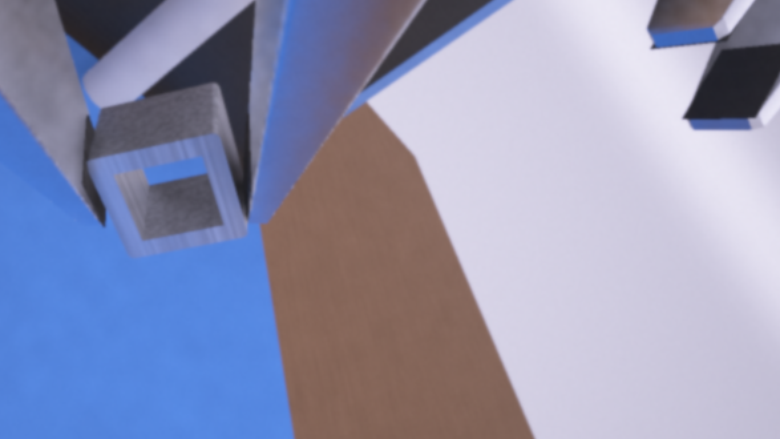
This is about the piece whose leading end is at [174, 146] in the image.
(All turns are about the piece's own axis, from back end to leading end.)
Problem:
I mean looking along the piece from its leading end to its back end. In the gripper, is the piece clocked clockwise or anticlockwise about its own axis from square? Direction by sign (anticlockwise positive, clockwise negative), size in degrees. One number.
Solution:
-14
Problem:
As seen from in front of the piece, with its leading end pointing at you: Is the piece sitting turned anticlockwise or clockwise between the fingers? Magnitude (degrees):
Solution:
Clockwise, 14°
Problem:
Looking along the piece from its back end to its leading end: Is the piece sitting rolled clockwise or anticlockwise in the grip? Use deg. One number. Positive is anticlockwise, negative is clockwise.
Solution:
14
